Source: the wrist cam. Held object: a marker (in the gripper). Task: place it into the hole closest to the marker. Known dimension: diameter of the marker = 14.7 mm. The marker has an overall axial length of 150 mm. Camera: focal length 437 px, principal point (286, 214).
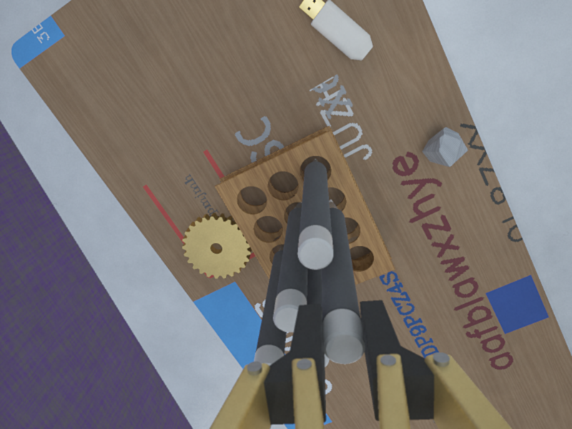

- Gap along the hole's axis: 7.7 mm
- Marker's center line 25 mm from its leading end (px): (332, 214)
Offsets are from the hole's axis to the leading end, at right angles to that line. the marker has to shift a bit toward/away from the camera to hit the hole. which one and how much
away, 3.8 mm
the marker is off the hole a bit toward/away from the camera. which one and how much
toward, 3.8 mm
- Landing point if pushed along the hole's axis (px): (330, 196)
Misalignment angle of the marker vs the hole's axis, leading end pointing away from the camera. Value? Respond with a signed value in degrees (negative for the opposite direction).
0
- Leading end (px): (330, 200)
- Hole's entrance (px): (330, 201)
